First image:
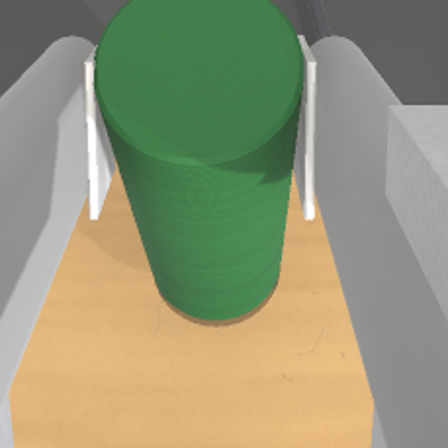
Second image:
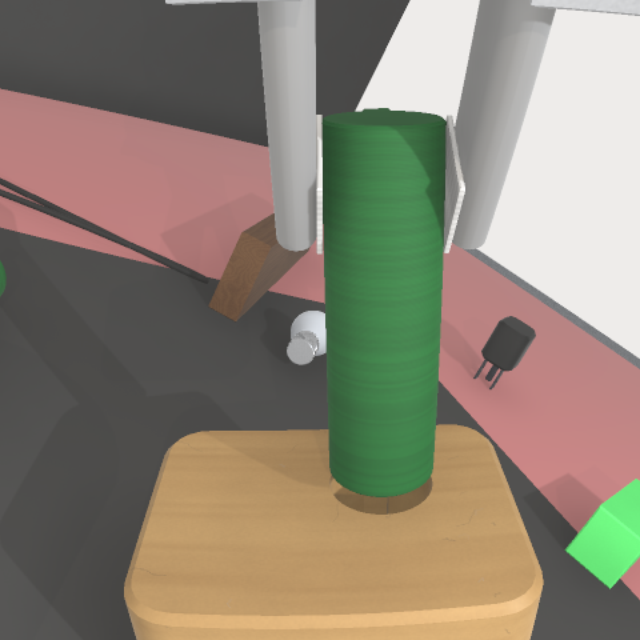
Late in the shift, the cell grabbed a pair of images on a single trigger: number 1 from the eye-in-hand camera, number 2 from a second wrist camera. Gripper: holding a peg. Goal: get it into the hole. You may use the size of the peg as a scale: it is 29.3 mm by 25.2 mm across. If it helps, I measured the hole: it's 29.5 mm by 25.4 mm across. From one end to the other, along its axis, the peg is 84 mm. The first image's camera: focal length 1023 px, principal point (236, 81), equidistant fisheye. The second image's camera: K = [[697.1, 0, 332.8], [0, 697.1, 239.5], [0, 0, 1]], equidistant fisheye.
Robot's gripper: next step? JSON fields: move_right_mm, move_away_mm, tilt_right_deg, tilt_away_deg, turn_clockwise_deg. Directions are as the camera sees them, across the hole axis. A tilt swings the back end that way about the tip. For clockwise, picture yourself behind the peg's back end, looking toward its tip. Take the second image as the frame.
{"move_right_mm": 0.0, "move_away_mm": 0.0, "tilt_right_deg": 0, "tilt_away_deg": 0, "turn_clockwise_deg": 0}
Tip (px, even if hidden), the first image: (215, 258)
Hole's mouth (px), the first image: (216, 264)
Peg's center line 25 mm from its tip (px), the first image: (212, 218)
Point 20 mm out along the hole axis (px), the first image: (213, 234)
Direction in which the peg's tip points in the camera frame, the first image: [0.01, 0.43, 0.90]
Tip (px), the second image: (381, 467)
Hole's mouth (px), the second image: (381, 482)
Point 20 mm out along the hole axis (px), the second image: (382, 414)
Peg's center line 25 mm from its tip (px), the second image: (382, 378)
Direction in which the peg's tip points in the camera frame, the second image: [0.02, 0.95, 0.30]
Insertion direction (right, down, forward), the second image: [0.02, 0.95, 0.30]
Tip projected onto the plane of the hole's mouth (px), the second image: (381, 482)
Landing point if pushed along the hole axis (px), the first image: (216, 264)
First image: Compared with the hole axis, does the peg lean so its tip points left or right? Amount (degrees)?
0°
